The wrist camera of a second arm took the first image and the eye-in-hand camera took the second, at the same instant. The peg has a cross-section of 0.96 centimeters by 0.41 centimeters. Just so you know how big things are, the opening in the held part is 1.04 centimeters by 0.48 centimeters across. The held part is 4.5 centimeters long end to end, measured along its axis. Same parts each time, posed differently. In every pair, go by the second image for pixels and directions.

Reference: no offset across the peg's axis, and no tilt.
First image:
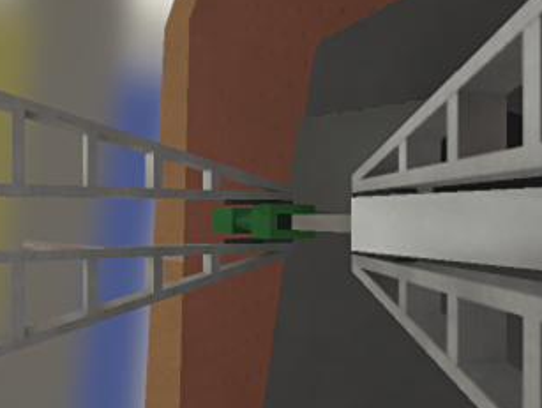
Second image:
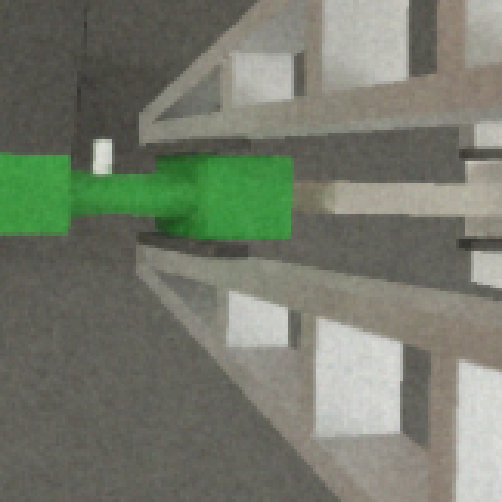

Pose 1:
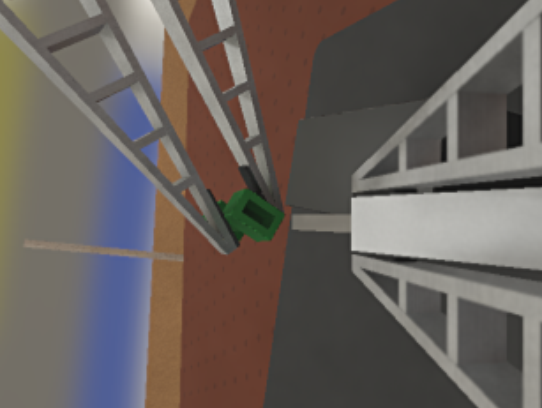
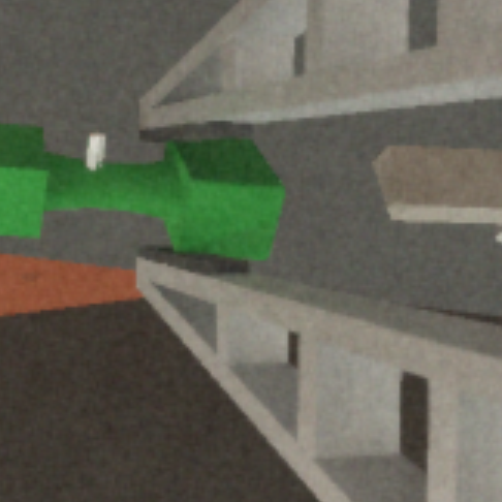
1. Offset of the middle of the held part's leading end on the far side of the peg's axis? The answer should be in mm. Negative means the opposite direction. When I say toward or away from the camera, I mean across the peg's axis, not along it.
-4

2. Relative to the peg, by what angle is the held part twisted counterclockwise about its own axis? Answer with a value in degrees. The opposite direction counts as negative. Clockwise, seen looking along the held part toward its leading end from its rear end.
32.9

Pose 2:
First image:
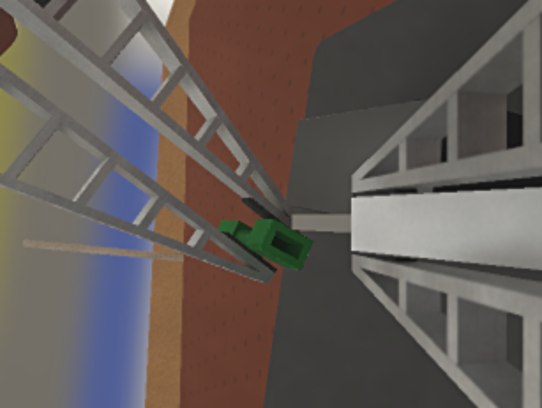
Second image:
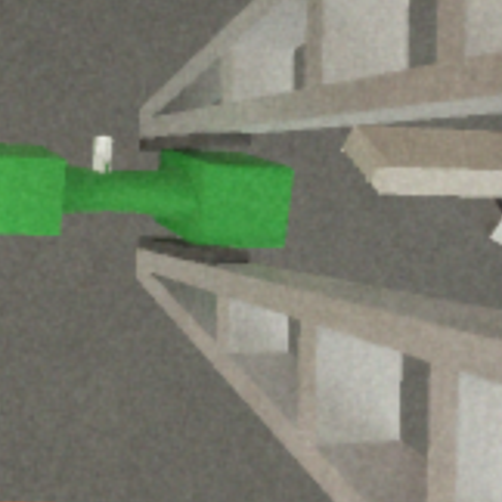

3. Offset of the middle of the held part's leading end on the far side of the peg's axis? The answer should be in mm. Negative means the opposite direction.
5

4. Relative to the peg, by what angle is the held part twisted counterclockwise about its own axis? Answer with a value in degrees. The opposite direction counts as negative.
26.7

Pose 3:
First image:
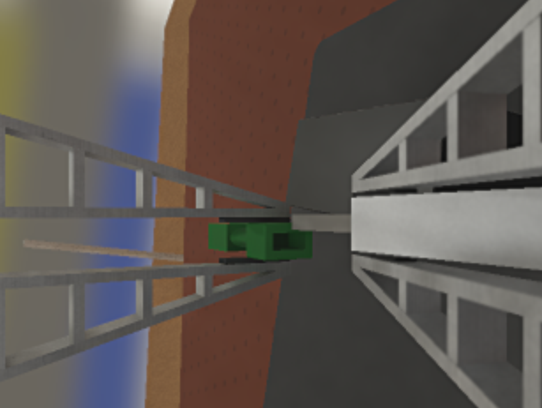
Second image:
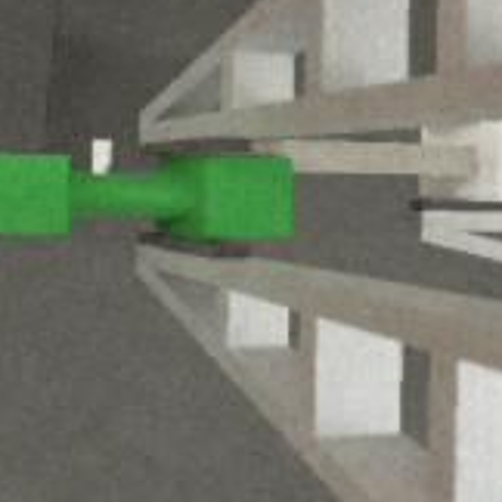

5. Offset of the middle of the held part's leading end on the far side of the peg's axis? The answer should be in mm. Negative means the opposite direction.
-4

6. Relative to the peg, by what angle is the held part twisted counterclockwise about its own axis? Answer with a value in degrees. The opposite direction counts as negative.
0.0

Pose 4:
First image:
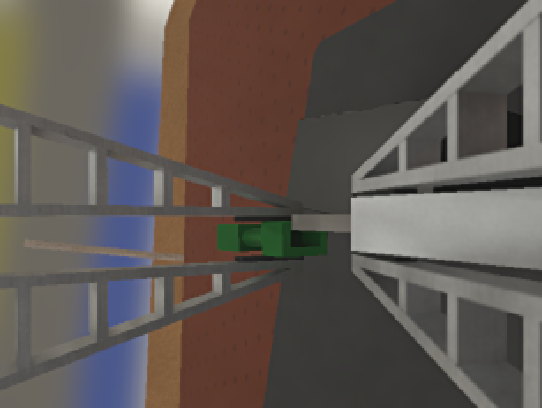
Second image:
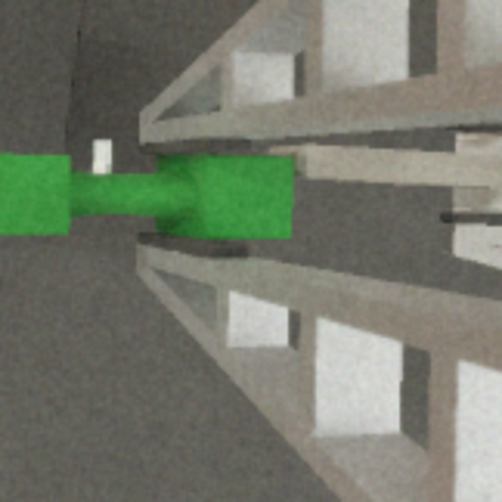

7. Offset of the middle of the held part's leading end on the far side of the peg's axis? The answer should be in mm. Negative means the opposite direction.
1

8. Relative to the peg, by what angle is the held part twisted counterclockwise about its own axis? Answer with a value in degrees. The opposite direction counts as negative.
0.0
